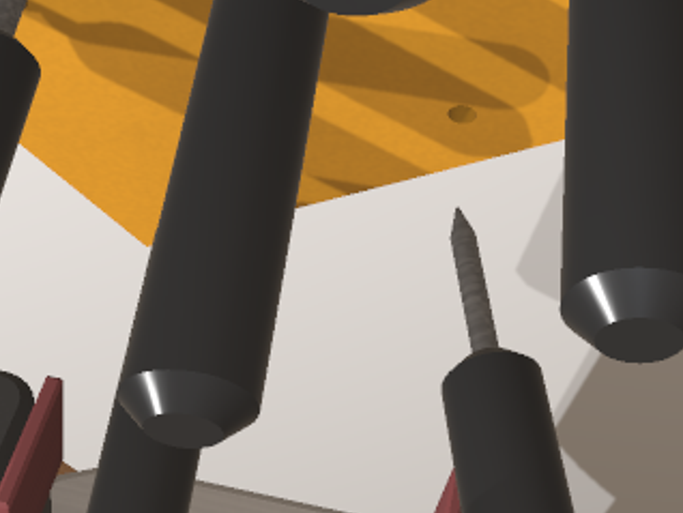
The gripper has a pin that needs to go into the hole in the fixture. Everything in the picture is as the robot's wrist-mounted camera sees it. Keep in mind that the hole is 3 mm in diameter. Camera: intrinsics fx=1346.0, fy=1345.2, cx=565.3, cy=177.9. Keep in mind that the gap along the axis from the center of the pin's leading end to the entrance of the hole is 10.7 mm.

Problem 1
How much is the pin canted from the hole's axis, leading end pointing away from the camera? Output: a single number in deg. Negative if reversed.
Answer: 8

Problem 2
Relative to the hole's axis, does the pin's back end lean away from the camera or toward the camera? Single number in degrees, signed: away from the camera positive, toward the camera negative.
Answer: -8

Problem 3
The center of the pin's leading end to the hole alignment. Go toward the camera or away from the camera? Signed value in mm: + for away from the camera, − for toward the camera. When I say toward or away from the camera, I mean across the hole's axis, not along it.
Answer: -2

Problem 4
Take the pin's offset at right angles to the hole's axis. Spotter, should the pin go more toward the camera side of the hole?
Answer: Yes
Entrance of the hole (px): (462, 114)
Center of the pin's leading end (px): (457, 208)
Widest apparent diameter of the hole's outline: 29 px
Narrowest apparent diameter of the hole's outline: 18 px
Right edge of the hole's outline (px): (476, 116)
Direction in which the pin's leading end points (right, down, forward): [-0.20, -0.72, 0.67]
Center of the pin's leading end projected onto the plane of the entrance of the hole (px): (464, 125)
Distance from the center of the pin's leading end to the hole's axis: 2 mm
